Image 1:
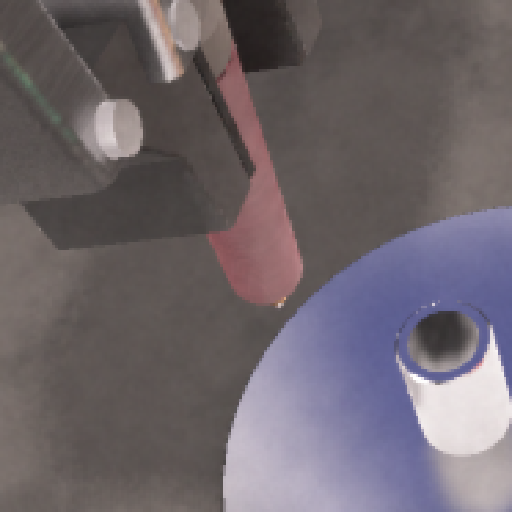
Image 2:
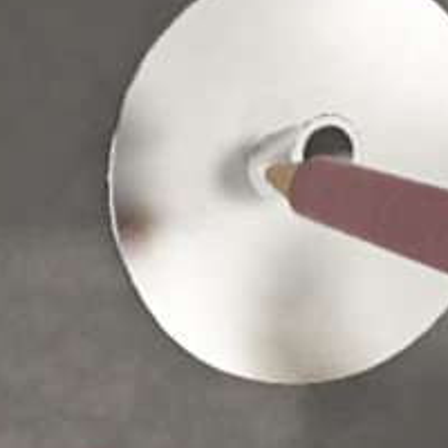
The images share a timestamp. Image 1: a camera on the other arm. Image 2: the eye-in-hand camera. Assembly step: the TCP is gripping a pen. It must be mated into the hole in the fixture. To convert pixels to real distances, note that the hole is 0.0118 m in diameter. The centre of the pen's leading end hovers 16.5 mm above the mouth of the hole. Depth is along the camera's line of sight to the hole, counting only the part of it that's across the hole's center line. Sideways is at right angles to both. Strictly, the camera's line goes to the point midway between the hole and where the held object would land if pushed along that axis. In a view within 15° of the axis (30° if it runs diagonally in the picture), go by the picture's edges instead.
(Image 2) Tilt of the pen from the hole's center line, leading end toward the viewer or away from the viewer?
Toward
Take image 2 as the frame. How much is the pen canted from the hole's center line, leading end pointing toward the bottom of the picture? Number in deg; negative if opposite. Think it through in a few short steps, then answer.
Leading end at (258, 168)
30 mm back along its center line: (366, 204)
If it were straight, that would be at (339, 147)
The difference has a component of 62.9 px toward the bottom of the picture
At about 6.69 px/mm, that's 62.9 / 6.69 = 9.4 mm
Its rear end leans asin(9.4 / 30) = 18° that way, so its leading end points toward the top of the picture
So: -18
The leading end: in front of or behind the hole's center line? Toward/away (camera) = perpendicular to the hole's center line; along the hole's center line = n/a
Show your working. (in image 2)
Image 2: leading end at (258, 168), hole at (328, 153)
Image 1: leading end at (278, 303), hole at (443, 340)
Let g be the gap along the axis, d the offset away from image 2's camera, and s the offset downward in image 2
s ≈ -0.6 mm
In image 2 it looks -12.5 mm out along the axis: 0.47 g + 0.88 d = -12.5
In image 1 it looks 13.2 mm out along the axis: 0.56 g - 0.15 d - 0.81 s = 13.2
Solving: g = 16.5 mm, d = -23.0 mm
So: In front
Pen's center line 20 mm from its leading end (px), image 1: (262, 262)
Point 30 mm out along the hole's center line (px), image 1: (409, 230)
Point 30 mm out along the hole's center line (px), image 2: (413, 131)
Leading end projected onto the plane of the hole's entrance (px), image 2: (226, 177)
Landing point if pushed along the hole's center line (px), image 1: (304, 360)
